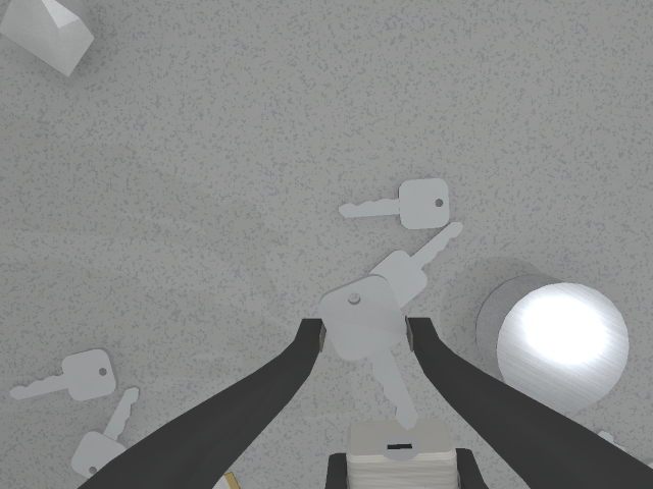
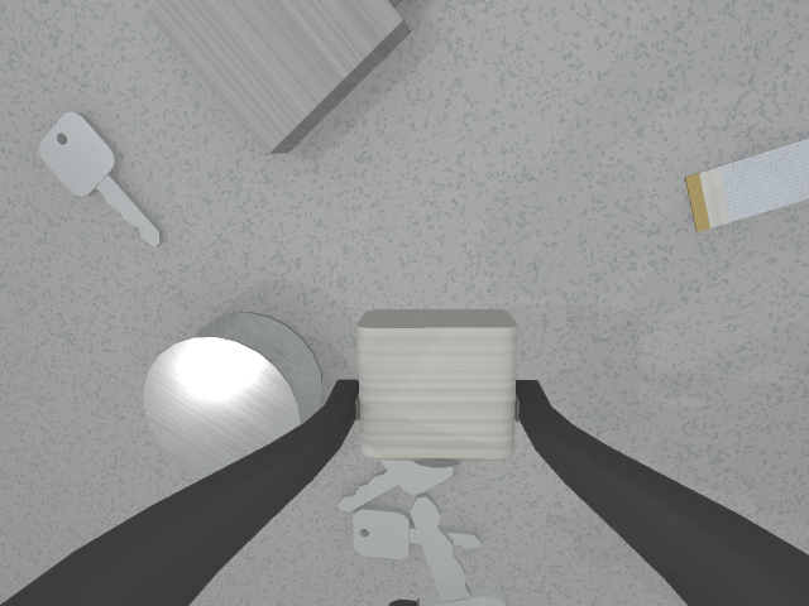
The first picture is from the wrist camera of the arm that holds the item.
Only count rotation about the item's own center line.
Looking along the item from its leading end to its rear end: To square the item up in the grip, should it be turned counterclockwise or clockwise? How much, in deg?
Counterclockwise, 5°
